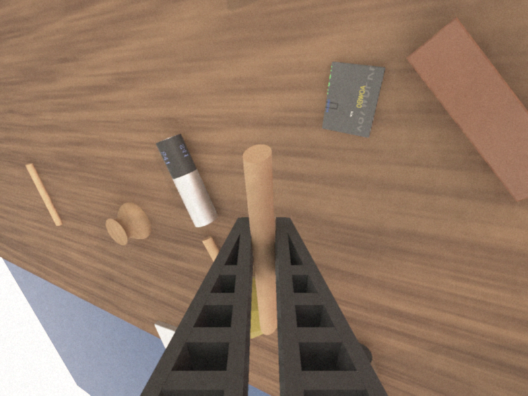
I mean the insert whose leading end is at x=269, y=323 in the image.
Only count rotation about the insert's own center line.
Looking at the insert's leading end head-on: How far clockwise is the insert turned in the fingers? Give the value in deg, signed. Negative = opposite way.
-18
